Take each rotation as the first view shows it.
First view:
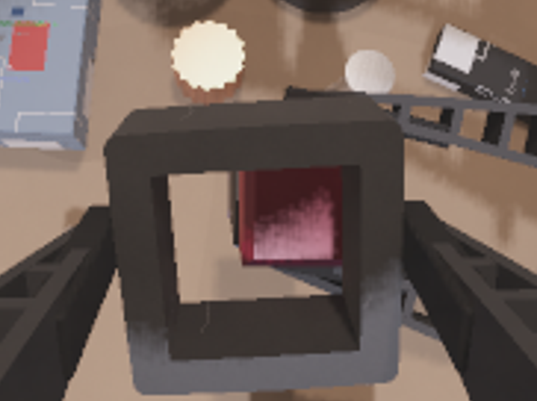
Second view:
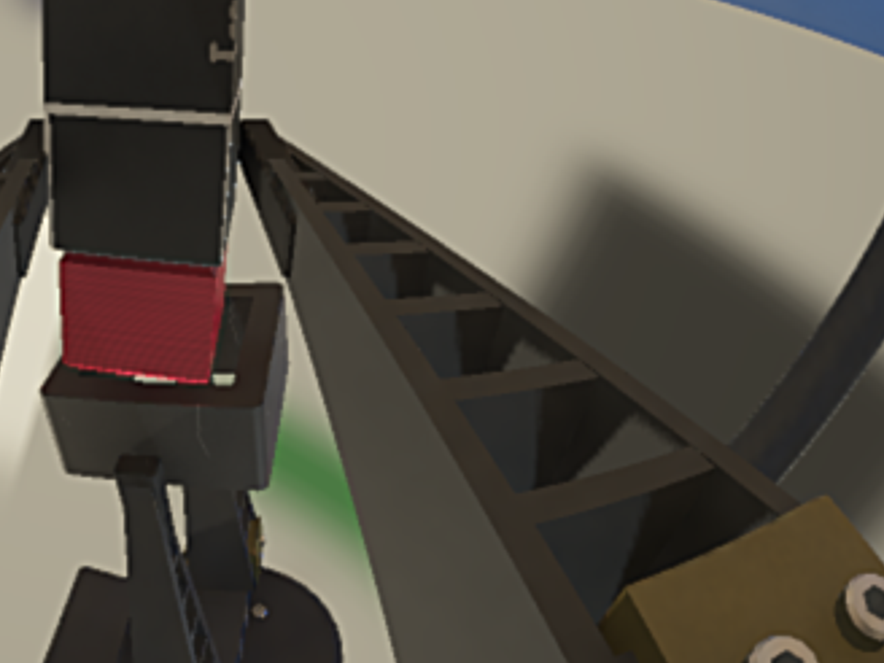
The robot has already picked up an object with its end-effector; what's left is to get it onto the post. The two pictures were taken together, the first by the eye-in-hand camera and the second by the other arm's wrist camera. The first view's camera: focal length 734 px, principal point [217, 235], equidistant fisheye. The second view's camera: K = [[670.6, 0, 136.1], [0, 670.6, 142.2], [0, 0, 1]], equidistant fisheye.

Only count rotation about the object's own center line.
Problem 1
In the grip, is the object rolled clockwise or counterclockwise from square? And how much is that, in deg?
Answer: 2 degrees counterclockwise

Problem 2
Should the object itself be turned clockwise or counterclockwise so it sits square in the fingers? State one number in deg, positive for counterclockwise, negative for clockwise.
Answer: -2
